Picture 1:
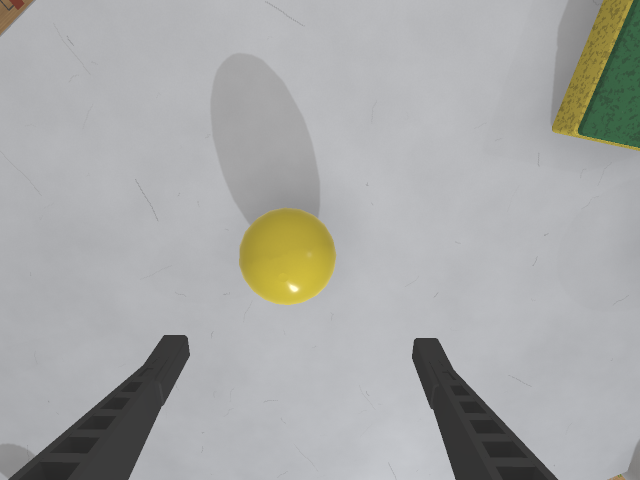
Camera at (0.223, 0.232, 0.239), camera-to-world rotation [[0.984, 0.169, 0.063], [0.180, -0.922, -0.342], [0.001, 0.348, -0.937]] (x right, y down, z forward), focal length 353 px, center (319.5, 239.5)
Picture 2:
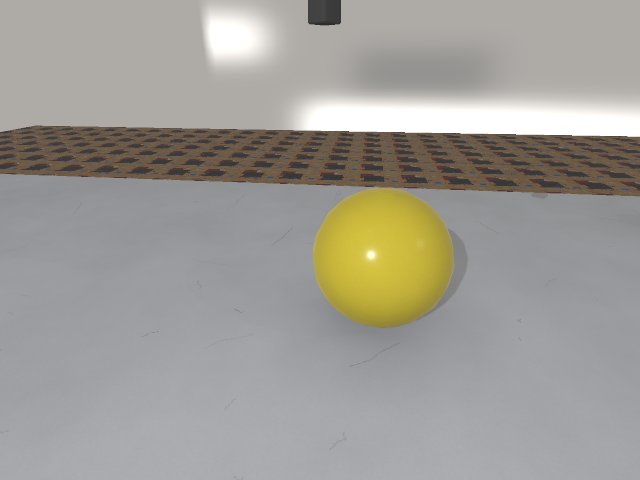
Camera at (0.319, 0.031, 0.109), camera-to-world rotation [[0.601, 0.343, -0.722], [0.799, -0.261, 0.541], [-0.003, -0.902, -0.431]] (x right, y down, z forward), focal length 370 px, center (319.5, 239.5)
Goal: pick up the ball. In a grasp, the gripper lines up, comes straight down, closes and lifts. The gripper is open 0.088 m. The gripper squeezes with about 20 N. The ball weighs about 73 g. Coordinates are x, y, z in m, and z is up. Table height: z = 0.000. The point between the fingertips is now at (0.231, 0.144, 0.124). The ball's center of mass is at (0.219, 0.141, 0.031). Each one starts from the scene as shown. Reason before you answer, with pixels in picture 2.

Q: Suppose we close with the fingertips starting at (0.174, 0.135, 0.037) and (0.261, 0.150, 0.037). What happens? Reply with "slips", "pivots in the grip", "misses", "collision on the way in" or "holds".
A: Open fingertips: (312, 217) and (481, 277)
Their height above the table: 0.037 m
Way in: clear.
The fingers overlap it by 0.024 m from their tips.
Width at the pads: 0.059 m
Once gripped, the pads press on it about 10° from head-on.
Weight: about 73 g
Center of mass: (381, 257), 0.001 m horizontally from the middle of where it's gripped
The pads can hold that.
Answer: holds

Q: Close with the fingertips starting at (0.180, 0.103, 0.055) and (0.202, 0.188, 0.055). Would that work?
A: Open fingertips: (259, 200) and (424, 178)
Their height above the table: 0.055 m
Way in: clear.
Between the pads: nothing. They close 0.005 m to the side of it.
Answer: No.

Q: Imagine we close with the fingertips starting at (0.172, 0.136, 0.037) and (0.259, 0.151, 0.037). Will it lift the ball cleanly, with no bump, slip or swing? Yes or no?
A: Open fingertips: (311, 215) and (477, 274)
Their height above the table: 0.037 m
Way in: clear.
The fingers overlap it by 0.024 m from their tips.
Width at the pads: 0.058 m
Once gripped, the pads press on it about 10° from head-on.
Weight: about 73 g
Center of mass: (381, 257), 0.003 m horizontally from the middle of where it's gripped
The pads can hold that.
Answer: Yes
